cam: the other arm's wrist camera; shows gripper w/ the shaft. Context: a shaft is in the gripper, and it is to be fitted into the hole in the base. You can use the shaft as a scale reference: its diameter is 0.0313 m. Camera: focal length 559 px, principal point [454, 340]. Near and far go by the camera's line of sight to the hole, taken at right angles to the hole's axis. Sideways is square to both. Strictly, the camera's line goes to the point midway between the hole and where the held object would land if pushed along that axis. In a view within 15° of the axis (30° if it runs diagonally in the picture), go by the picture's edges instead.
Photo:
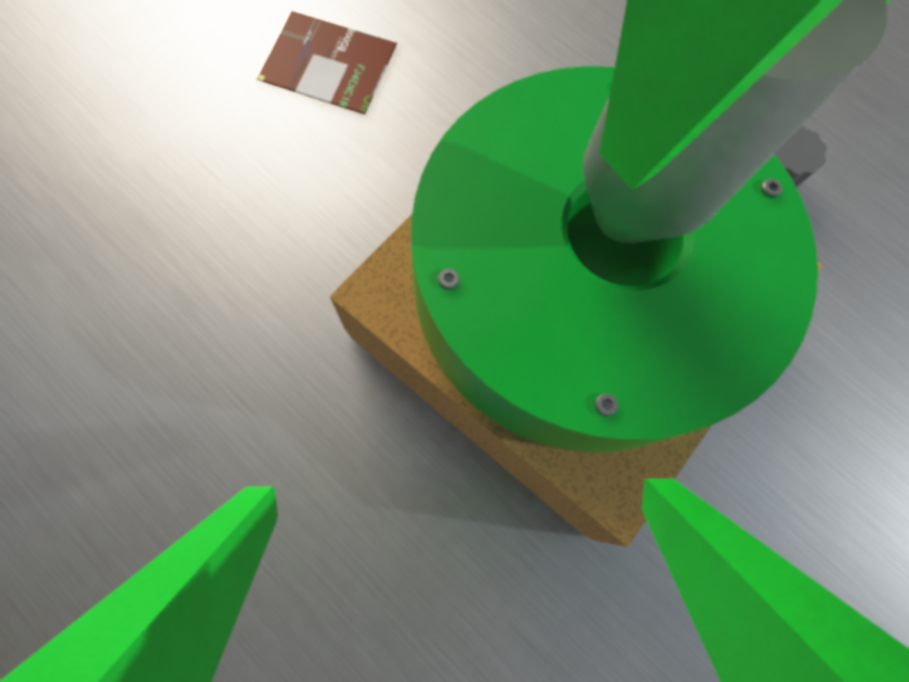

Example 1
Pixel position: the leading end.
[625, 215]
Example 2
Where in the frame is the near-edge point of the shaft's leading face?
[609, 237]
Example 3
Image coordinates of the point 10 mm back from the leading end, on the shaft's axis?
[639, 194]
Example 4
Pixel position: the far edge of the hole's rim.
[656, 186]
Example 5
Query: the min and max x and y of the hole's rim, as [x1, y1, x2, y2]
[569, 176, 686, 283]
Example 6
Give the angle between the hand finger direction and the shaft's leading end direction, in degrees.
0.0
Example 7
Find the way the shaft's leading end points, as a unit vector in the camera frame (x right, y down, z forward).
[-0.05, 0.29, 0.96]
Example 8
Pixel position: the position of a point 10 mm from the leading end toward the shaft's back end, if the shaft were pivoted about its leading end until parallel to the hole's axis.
[639, 194]
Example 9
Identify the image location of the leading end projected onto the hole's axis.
[639, 212]
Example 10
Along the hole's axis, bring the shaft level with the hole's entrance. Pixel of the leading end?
[614, 231]
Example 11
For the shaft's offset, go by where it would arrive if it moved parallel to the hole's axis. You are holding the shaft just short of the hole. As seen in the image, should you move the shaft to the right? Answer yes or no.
Yes
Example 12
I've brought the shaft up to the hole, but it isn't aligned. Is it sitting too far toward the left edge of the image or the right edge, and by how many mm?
The left edge, 2 mm
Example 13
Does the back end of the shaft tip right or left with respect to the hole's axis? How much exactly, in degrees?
0.0°
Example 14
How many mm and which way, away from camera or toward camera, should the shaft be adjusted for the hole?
3 mm away from the camera.
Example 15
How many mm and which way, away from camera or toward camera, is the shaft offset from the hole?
3 mm toward the camera.
